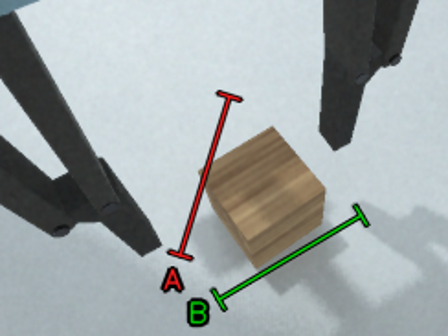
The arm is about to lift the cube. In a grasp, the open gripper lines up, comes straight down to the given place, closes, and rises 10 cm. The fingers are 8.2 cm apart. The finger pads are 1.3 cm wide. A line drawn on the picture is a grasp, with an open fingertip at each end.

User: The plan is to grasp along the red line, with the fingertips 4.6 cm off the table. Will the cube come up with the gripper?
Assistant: No.
